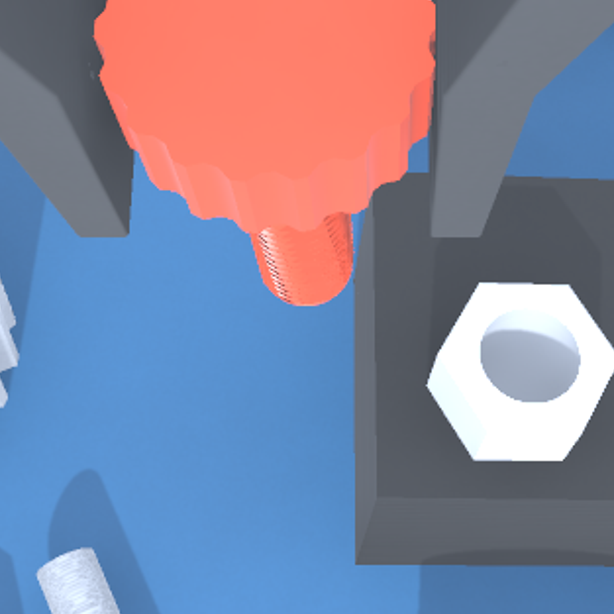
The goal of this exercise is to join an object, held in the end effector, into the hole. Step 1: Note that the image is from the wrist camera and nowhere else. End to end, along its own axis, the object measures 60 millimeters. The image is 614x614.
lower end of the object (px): [307, 263]
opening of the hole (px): [530, 355]
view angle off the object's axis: 19.8°
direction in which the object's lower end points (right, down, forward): [0.00, 0.34, 0.94]
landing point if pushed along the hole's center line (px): [305, 274]
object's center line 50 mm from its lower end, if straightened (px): [331, 22]
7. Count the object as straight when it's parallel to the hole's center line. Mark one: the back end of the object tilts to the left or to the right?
left
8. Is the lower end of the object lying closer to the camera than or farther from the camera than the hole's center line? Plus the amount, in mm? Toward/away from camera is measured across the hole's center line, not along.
farther, 1.9 mm
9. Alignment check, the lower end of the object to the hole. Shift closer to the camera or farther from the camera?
closer
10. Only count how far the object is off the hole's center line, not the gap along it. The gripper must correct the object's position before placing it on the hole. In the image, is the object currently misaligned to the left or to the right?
To the left
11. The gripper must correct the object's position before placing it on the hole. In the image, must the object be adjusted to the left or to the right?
To the right
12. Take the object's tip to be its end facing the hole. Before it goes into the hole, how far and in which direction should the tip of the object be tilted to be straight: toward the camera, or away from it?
8.0° toward the camera
